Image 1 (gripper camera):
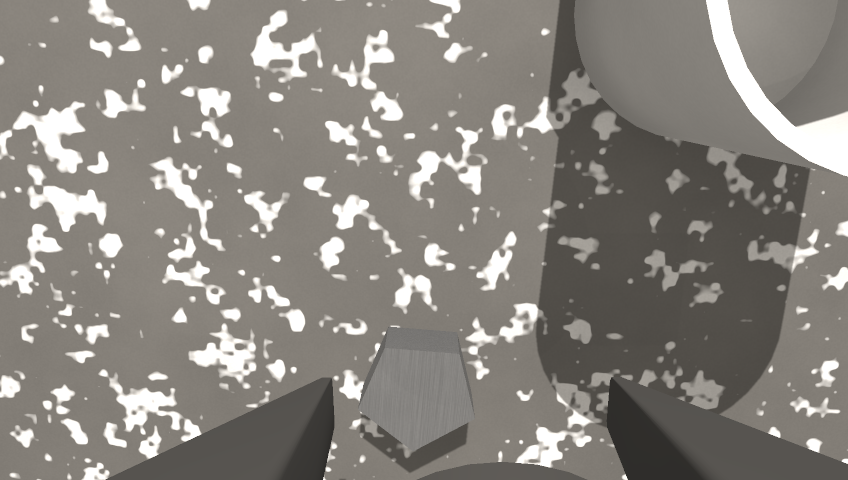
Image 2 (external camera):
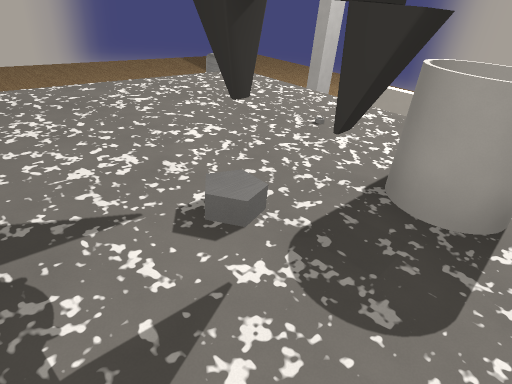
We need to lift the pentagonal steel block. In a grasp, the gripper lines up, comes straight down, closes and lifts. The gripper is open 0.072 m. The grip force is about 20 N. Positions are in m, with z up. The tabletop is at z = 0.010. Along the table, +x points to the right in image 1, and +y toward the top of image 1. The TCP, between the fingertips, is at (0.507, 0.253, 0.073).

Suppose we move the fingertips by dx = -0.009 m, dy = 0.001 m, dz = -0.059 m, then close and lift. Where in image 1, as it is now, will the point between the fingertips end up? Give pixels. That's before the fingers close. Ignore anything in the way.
(433, 312)

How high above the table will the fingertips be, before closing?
0.003 m

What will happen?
A finger catches its edge, and pushes it aside.
